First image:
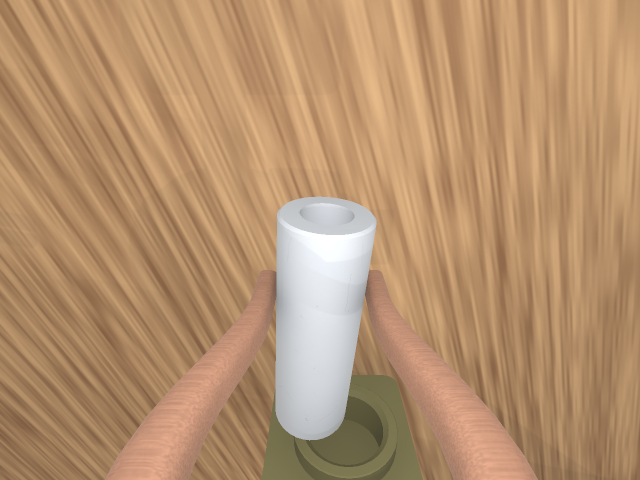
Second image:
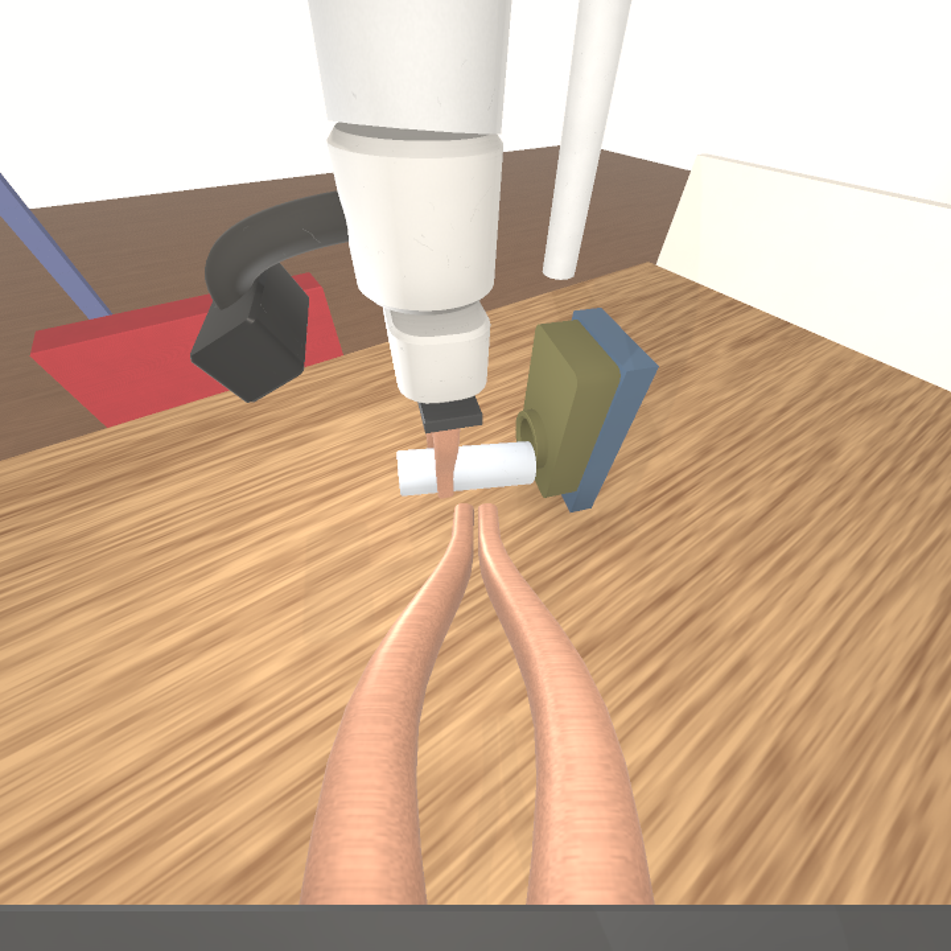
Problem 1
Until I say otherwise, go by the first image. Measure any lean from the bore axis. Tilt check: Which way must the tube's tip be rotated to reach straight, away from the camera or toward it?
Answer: The tip must be rotated 4° toward the camera.
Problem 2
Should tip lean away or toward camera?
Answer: toward
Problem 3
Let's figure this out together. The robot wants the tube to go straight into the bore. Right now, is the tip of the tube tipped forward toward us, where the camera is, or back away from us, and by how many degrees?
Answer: Back away from us, 4 degrees.
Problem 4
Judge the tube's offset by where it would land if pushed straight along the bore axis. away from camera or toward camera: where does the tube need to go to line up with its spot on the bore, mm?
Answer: toward camera, 6.6 mm
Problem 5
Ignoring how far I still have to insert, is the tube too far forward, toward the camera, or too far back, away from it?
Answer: It's too far back.
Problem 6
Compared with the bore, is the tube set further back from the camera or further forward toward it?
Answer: Further back
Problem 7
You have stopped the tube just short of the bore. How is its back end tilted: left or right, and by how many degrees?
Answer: Right, 4°
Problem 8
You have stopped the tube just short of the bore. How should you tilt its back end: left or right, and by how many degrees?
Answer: Left, 4°
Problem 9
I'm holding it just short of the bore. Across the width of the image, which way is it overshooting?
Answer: To the left.
